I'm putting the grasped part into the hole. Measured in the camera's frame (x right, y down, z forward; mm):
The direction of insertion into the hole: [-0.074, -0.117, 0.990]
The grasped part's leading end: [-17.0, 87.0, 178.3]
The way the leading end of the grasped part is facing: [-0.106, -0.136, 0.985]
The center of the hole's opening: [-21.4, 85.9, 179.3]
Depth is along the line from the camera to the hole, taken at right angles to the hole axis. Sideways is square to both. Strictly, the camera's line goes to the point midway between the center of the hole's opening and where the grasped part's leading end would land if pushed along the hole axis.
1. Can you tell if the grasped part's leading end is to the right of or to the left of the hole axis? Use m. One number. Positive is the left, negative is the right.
-0.004

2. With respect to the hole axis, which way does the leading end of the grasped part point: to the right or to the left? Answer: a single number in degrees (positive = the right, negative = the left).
-2

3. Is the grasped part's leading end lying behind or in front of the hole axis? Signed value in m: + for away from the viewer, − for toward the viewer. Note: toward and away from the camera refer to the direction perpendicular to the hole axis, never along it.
0.001

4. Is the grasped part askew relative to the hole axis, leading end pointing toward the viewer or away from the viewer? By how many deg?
Toward, 1 degree
